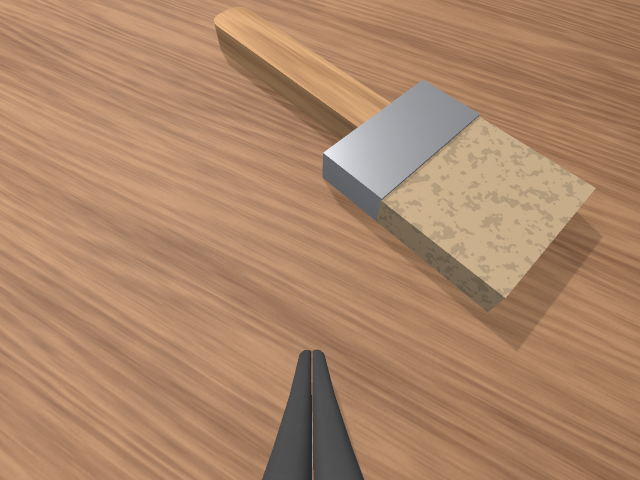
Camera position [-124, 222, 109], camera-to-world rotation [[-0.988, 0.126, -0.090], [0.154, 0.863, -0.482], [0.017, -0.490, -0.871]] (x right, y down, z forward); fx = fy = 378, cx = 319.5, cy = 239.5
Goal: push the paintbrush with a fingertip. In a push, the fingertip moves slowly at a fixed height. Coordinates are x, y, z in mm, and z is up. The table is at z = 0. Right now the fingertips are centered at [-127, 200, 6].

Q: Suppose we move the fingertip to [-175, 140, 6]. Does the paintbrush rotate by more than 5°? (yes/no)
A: yes

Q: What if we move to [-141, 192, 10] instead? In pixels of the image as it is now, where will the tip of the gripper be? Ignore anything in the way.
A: [356, 315]
